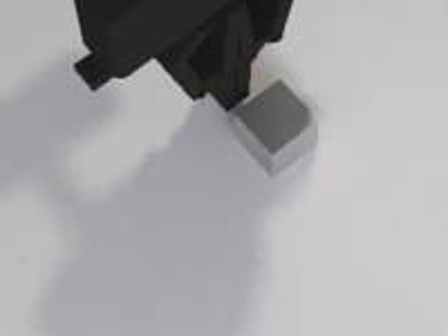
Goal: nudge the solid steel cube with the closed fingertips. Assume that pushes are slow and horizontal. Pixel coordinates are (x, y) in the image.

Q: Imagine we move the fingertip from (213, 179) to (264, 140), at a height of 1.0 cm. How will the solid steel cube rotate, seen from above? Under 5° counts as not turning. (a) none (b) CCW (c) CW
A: a
